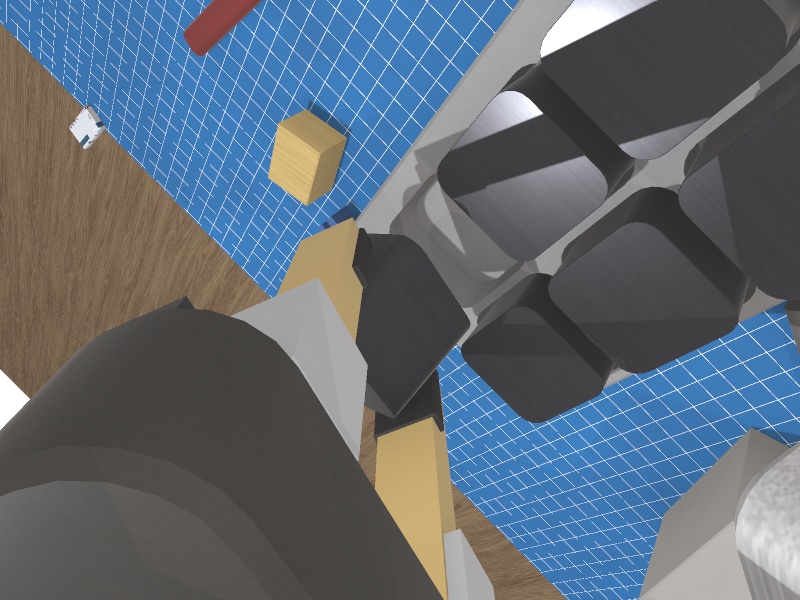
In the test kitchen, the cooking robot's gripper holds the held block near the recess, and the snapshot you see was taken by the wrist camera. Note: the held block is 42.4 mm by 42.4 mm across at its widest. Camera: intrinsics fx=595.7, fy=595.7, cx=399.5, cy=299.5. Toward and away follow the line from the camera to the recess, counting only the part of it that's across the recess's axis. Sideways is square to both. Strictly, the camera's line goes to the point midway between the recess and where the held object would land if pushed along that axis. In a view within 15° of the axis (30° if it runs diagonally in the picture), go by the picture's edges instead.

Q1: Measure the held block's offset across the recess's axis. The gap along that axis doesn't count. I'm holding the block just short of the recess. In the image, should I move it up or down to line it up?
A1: down

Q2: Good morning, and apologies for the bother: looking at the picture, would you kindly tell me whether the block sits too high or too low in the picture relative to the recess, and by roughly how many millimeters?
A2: Too high, by 2 mm

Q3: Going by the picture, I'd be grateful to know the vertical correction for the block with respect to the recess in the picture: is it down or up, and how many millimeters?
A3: Down, 2 mm

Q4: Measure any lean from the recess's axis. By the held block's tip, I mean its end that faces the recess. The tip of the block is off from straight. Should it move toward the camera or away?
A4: away

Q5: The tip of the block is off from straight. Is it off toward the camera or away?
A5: toward

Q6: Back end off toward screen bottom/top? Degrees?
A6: Toward screen bottom, 2°

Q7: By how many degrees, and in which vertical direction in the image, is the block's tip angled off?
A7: 2° up

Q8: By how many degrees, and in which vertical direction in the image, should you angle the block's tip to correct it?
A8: 2° down

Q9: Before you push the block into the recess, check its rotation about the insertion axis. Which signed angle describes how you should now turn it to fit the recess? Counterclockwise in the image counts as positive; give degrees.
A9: +28°

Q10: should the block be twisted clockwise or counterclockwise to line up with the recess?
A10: counterclockwise
